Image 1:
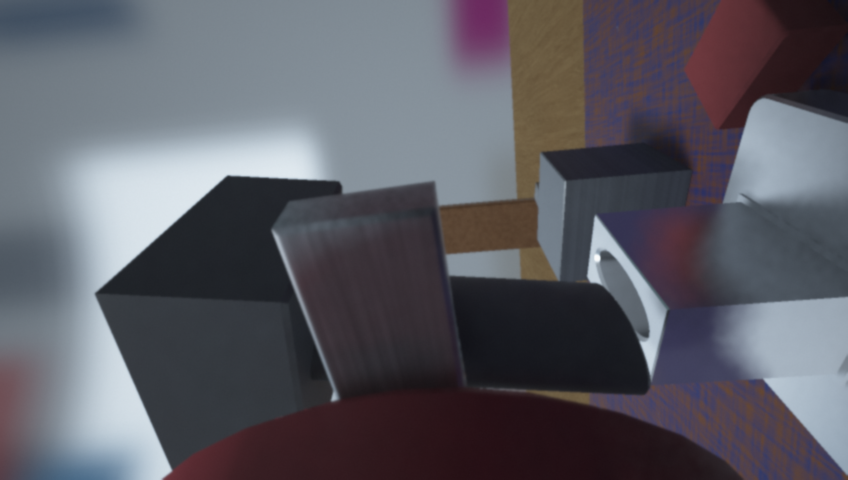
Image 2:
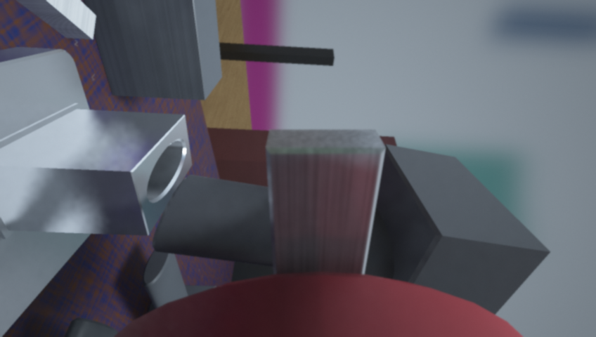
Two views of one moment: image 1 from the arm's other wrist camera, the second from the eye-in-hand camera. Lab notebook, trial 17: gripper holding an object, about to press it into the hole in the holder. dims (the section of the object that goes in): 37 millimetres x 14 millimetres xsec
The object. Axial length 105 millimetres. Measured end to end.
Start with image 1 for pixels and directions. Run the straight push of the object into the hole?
No. Tilt the object's tail end 7 deg down in the image and 5 deg away from the camera, pivoting on its tip. Shift the object 11.3 mm up in the image and 17.6 mm away from the camera. Then slide it straight in.
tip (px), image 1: [619, 332]
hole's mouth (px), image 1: [618, 289]
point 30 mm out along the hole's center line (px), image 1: [516, 297]
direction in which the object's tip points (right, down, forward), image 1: [1.00, 0.05, 0.01]
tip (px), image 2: [173, 207]
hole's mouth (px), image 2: [169, 167]
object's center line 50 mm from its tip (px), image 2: [317, 228]
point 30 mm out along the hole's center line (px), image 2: [246, 170]
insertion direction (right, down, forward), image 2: [-1.00, -0.05, -0.03]
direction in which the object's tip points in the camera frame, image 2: [-0.98, -0.16, -0.11]
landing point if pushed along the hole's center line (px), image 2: [148, 206]
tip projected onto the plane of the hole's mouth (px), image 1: [653, 329]
